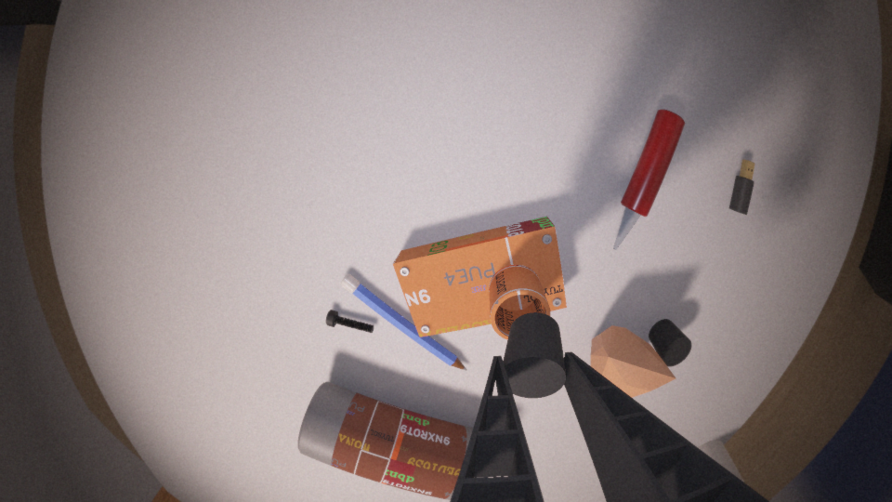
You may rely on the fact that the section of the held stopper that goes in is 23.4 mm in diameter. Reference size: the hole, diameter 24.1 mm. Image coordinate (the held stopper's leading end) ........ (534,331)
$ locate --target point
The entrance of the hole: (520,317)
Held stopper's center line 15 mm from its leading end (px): (533,357)
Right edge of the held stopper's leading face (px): (559,328)
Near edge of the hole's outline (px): (515,295)
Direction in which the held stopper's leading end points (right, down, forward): [0.22, -0.48, 0.85]
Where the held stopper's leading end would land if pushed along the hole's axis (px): (531,317)
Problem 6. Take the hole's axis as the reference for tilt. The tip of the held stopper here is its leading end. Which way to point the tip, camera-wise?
Away from the camera.
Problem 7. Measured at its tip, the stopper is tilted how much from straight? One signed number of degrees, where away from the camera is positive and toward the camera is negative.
-6°
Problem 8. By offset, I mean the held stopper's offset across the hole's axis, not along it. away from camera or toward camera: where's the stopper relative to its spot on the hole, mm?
away from camera, 2 mm
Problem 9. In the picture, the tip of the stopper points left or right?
right
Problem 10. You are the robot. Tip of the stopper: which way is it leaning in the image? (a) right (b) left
a
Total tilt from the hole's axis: 12°
